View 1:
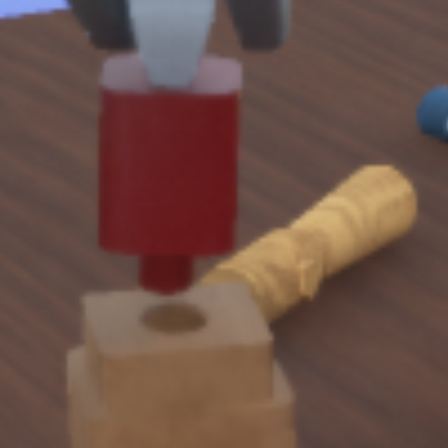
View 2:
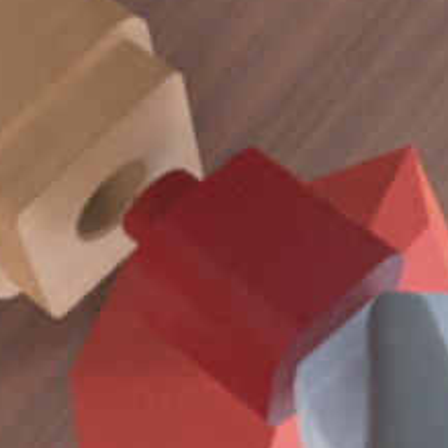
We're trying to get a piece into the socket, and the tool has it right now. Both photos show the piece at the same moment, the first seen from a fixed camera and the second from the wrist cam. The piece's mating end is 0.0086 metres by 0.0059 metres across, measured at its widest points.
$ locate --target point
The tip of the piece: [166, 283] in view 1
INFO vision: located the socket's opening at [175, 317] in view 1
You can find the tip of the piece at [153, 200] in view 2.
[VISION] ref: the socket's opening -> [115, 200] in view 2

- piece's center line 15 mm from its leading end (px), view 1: [169, 141]
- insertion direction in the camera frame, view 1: [0.05, 0.89, 0.46]
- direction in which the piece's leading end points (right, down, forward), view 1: [-0.01, 0.89, 0.45]
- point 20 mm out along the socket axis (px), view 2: [274, 320]
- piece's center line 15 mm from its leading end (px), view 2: [276, 295]
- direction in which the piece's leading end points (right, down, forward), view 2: [-0.68, -0.62, 0.38]
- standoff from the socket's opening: 3 mm
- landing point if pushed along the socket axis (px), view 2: [129, 182]
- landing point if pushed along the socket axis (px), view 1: [167, 312]
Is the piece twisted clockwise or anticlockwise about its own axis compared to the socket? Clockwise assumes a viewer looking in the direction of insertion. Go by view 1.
clockwise
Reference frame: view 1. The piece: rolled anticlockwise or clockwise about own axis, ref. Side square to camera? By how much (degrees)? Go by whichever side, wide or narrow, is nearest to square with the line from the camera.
1 degree clockwise
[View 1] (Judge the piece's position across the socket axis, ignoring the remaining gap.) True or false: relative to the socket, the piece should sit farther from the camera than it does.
False
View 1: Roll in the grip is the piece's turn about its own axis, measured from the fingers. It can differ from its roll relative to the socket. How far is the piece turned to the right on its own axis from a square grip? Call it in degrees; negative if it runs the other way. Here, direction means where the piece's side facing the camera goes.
10
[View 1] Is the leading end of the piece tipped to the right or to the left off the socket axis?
left
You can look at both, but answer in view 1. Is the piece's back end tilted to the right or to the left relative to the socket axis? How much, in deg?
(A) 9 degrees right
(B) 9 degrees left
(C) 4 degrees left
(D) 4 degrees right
D
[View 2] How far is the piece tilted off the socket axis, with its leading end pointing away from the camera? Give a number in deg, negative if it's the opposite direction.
-4
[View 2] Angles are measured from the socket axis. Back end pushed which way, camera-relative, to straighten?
Toward the camera.
